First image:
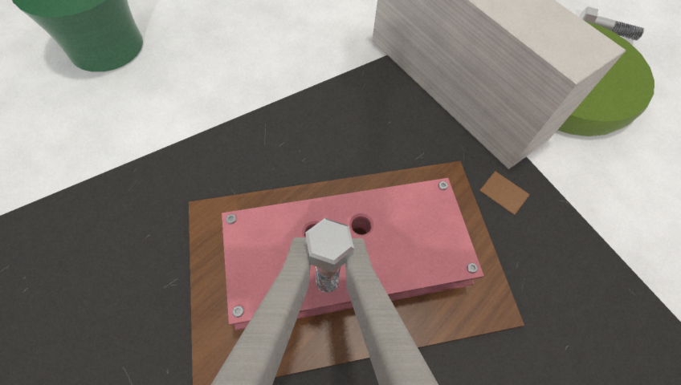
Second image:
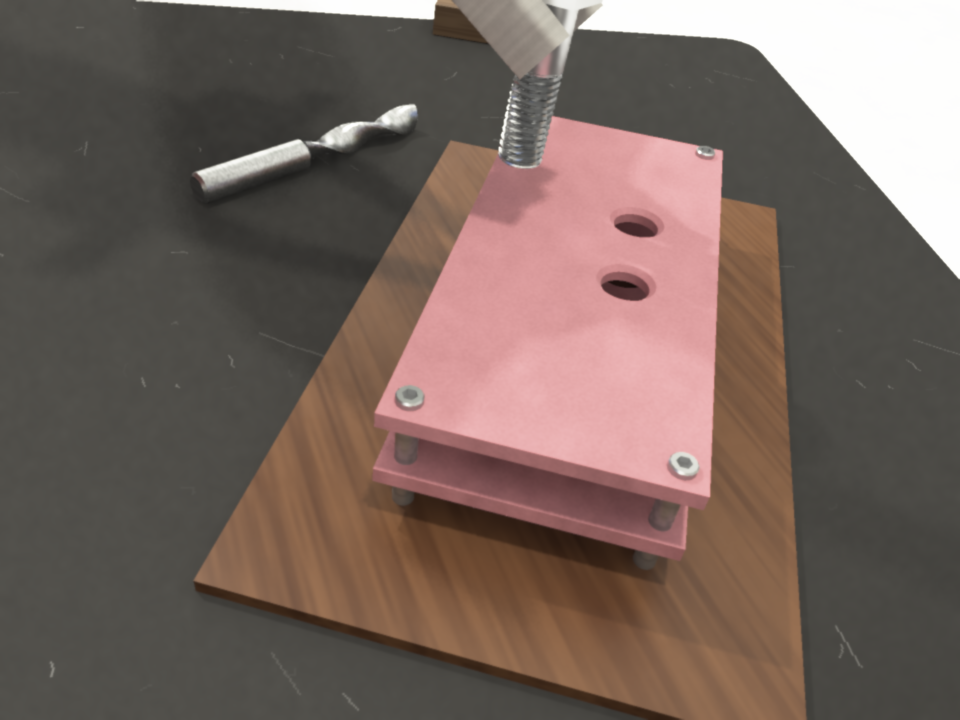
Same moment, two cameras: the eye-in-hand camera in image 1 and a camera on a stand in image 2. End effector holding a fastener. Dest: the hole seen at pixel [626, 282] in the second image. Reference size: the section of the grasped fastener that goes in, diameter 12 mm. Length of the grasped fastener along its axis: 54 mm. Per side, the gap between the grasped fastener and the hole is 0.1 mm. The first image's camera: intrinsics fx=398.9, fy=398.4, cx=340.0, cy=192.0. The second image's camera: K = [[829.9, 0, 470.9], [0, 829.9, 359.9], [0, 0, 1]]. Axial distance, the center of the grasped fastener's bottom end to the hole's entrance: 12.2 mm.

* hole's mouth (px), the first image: [361, 224]
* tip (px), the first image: [327, 282]
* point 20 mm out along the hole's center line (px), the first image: [364, 210]
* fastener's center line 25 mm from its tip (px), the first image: [328, 265]
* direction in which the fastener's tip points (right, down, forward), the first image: [-0.05, 0.52, 0.85]
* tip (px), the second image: [519, 158]
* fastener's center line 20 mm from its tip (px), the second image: [535, 88]
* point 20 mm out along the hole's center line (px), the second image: [645, 212]
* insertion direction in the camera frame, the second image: [-0.10, 0.74, 0.67]
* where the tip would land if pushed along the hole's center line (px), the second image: [513, 198]
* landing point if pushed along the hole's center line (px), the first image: [327, 288]

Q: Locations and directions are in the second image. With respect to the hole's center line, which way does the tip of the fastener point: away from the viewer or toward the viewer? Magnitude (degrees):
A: 1° away

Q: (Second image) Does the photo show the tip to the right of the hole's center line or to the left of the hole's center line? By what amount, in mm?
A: 33 mm left

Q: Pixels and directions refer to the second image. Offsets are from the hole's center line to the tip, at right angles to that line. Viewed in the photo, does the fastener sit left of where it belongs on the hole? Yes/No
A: Yes

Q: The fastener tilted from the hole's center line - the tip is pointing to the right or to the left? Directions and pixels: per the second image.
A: left

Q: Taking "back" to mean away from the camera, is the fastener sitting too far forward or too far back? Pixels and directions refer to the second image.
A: too far back

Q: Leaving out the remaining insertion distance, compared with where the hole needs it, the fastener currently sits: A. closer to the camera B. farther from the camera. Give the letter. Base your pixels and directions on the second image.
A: B

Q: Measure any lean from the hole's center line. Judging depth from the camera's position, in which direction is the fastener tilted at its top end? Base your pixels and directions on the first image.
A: Away from the camera's position

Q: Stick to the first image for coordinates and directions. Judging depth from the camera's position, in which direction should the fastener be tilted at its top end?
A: Toward the camera's position
